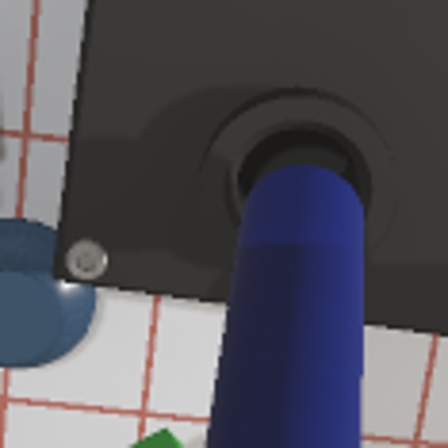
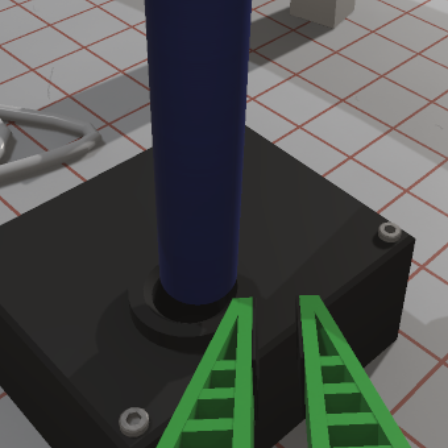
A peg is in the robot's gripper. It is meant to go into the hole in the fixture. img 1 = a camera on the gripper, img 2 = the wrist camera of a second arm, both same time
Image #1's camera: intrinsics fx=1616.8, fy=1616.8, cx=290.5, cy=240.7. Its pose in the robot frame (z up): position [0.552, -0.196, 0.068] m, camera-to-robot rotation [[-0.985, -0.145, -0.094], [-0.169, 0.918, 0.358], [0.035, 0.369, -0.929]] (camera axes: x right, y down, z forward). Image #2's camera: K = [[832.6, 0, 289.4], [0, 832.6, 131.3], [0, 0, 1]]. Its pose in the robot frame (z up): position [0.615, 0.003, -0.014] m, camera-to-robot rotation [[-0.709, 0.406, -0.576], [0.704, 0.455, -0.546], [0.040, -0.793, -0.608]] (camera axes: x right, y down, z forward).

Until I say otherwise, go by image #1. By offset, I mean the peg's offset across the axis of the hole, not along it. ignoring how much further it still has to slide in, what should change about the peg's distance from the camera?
make it closer
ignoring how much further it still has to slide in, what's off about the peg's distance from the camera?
it's too far
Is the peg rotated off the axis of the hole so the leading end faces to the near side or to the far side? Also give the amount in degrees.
5° to the near side
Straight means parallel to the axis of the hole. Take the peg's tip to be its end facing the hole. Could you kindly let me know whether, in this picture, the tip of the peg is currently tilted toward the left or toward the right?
The tip is tilted toward the right.
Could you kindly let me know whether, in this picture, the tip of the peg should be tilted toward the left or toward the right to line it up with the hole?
The tip should be tilted toward the left.
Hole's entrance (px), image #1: [298, 191]
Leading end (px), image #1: [303, 220]
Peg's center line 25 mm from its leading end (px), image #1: [296, 299]
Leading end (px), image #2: [198, 272]
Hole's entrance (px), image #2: [190, 287]
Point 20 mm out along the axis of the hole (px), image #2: [188, 230]
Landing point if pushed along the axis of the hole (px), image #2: [199, 290]
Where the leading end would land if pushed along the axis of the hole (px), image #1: [301, 205]
